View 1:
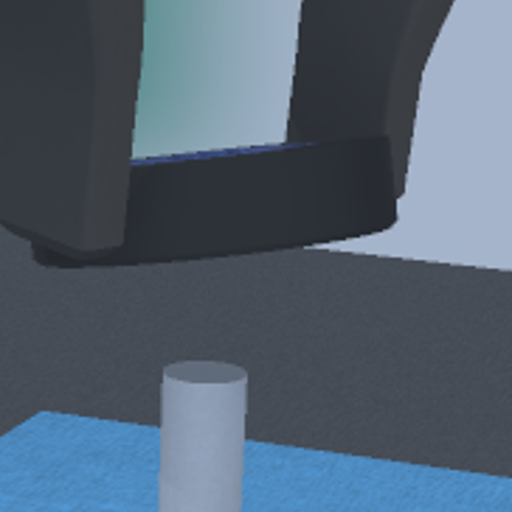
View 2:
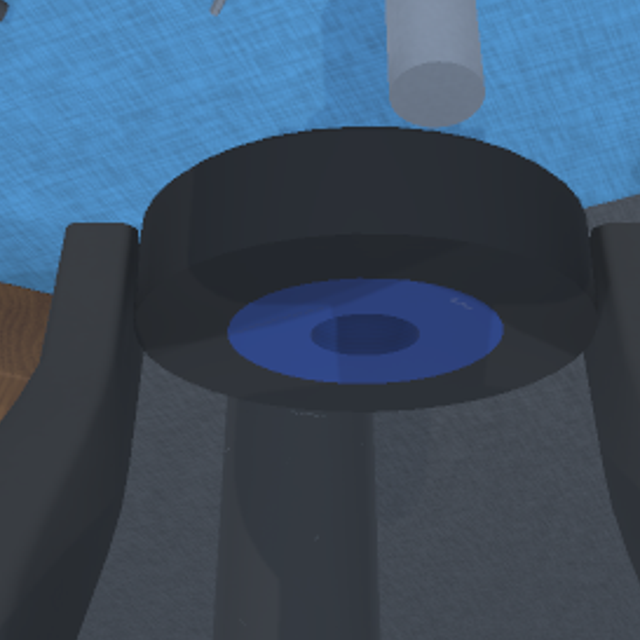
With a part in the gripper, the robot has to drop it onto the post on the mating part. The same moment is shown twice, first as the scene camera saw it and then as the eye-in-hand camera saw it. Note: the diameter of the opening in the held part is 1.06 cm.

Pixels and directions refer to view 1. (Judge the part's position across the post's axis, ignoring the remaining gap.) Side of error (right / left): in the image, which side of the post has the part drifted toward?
Right

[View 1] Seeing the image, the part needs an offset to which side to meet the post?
The left

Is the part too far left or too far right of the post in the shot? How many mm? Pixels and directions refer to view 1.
Right, 1 mm

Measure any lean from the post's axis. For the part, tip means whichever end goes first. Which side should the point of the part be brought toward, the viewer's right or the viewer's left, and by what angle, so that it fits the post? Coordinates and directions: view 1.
The viewer's left, 9°

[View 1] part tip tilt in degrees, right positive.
9

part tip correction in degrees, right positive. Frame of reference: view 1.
-9

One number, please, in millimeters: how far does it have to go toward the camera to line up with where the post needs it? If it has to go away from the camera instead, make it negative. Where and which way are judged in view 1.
+10 mm

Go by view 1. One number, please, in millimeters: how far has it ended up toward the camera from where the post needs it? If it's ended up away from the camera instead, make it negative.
-10 mm

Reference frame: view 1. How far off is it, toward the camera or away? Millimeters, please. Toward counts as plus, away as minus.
-10 mm

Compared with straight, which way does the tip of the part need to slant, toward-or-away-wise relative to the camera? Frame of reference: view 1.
Away from the camera

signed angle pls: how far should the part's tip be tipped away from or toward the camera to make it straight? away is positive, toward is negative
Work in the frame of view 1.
+8°

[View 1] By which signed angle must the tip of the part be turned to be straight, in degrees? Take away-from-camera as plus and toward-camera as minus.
+8°
